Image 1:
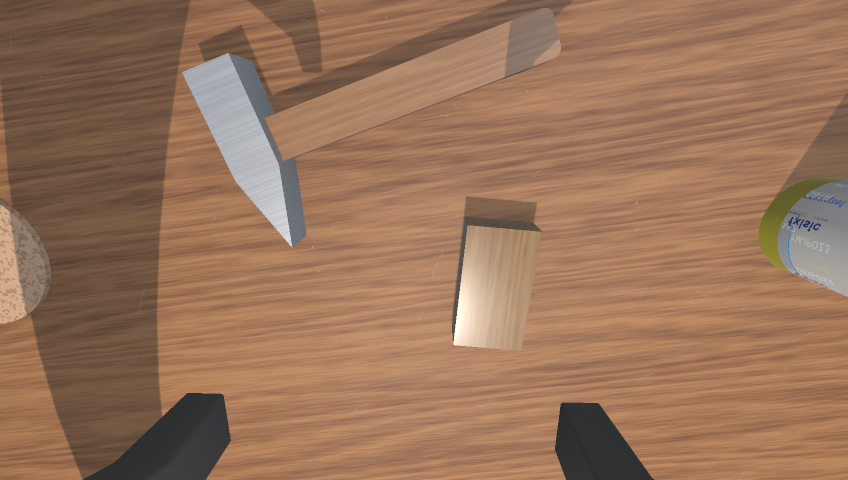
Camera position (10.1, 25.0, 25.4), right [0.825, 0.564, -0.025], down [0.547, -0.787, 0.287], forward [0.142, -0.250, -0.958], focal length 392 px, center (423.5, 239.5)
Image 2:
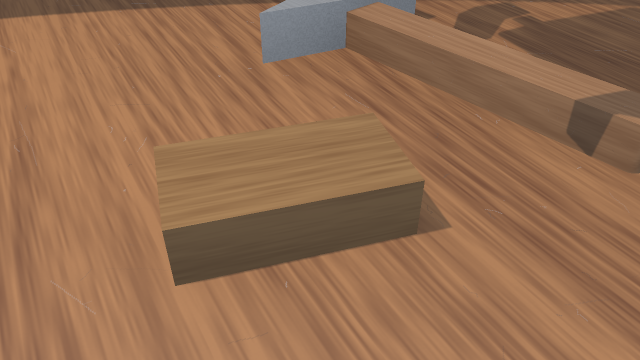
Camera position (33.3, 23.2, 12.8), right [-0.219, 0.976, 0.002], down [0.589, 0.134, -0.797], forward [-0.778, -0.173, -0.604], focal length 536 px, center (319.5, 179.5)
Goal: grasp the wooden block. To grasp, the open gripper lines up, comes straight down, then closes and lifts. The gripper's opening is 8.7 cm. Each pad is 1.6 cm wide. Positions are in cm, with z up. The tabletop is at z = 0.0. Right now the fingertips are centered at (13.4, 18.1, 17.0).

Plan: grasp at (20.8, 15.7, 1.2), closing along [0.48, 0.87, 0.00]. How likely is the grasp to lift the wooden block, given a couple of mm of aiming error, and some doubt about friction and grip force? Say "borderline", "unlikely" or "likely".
unlikely
